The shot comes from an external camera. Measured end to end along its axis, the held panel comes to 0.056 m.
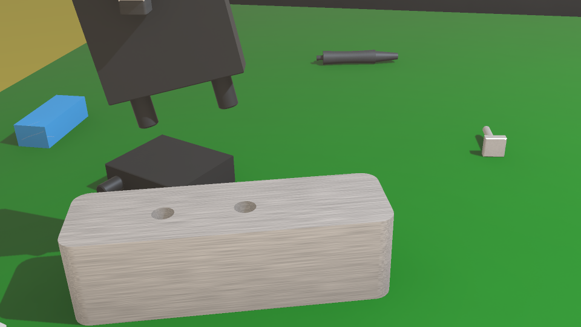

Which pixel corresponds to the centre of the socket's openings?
x=204, y=210
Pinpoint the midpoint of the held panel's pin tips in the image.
x=188, y=116
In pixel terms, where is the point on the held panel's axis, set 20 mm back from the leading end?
x=173, y=66
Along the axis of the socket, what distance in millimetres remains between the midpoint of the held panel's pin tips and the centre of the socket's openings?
34.0 mm
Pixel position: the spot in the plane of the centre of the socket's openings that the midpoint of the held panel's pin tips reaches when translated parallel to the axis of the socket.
x=196, y=191
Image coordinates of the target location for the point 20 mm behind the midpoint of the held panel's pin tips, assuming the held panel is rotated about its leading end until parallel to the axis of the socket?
x=183, y=66
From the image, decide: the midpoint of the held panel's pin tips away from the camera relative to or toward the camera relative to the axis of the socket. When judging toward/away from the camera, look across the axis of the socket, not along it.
away
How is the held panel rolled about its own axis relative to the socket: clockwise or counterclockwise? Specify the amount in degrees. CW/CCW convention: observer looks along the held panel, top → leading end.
clockwise, 4°
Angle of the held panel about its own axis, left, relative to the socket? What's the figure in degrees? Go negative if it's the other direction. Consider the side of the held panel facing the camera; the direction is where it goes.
4
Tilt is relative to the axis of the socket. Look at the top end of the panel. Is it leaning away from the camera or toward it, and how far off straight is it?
Away from the camera, 10 degrees
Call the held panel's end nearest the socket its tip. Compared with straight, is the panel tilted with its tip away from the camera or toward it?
It's tilted with its tip toward the camera.
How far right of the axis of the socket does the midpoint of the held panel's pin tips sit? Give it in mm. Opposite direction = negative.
-2.2
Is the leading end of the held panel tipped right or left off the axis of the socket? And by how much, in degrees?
right, 11°
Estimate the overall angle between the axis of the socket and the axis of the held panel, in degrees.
14°
